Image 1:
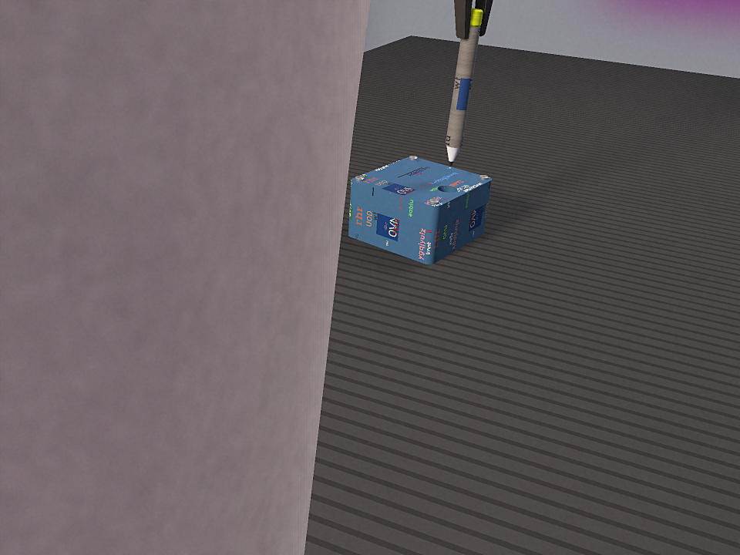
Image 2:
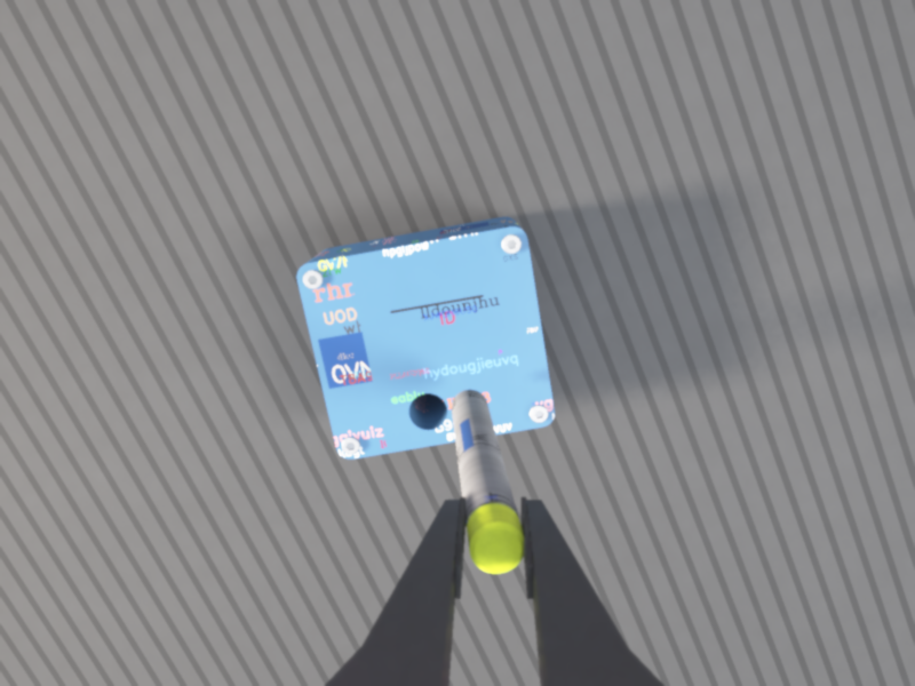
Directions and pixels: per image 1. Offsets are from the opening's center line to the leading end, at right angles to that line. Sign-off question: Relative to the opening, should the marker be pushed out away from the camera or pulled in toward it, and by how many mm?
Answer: In toward the camera, 16.9 mm
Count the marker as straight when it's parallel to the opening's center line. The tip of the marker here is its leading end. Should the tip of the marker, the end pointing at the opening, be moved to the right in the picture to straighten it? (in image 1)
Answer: Yes
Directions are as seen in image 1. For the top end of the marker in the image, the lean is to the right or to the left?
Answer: right
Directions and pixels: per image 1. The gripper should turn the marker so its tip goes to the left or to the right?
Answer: So the tip goes to the right.
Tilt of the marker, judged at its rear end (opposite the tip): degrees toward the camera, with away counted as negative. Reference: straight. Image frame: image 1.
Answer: -2.2°
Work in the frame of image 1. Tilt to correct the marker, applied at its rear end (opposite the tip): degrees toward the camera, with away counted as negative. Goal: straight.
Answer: 2.2°
